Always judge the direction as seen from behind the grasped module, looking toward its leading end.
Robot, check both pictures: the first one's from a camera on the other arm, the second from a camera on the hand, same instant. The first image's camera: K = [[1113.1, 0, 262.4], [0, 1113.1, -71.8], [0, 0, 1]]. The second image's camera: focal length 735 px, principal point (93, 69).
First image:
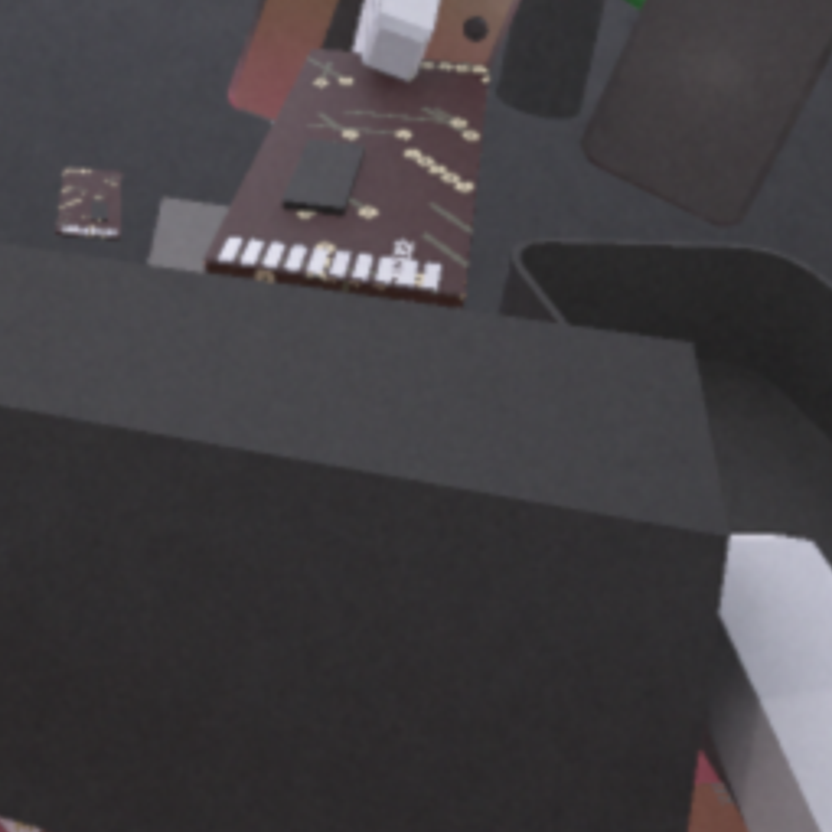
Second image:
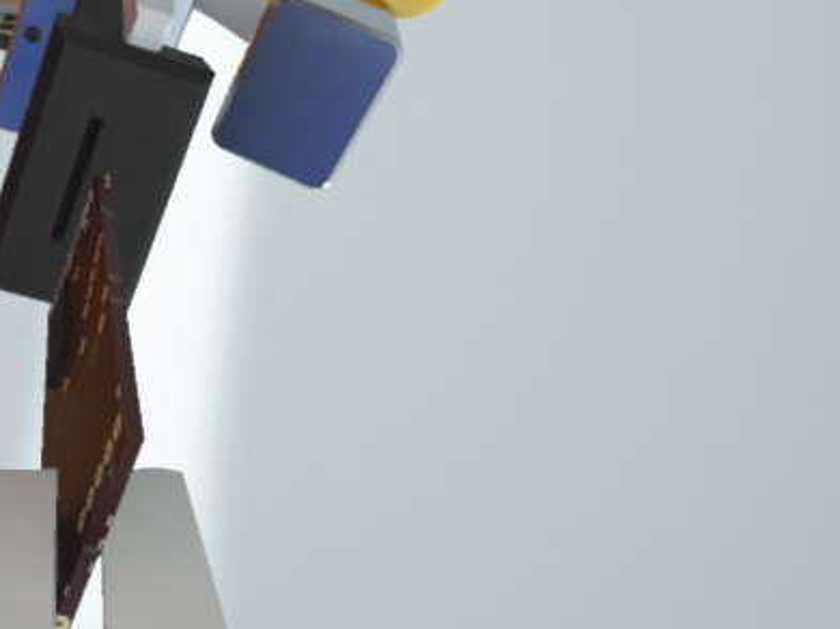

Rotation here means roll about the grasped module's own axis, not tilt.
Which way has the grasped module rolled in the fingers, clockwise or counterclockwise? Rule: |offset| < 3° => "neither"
Clockwise
